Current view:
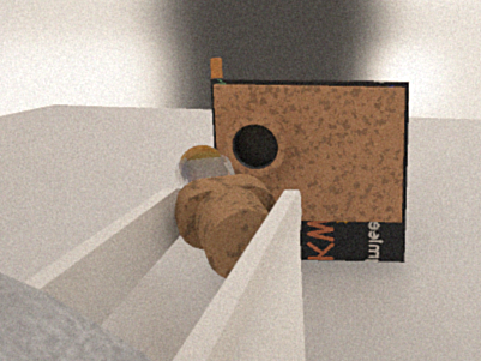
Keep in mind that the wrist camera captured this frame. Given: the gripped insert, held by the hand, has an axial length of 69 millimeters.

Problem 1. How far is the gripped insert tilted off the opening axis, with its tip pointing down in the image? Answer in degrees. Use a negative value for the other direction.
-3

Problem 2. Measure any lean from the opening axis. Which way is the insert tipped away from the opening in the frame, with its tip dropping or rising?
rising

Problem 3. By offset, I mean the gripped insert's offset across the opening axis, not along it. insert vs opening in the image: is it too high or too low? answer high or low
low

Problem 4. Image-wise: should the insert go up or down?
Up

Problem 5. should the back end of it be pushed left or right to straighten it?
left

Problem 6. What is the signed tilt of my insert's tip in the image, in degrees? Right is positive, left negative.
-27°

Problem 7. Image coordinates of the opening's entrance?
(255, 146)

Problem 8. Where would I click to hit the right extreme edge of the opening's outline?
(276, 147)

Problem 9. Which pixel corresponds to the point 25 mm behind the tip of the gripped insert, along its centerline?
(213, 188)

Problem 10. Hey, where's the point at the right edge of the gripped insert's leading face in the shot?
(221, 162)

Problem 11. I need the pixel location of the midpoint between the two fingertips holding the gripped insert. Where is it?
(237, 206)

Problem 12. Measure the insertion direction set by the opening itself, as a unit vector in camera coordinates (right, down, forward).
[0.02, -0.22, 0.97]

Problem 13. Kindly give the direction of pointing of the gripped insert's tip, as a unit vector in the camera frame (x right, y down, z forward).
[-0.43, -0.25, 0.87]

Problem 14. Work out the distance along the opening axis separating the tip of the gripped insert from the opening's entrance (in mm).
21

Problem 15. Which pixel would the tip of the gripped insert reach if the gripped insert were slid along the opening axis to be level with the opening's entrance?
(218, 150)

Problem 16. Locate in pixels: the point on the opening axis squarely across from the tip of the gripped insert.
(240, 160)
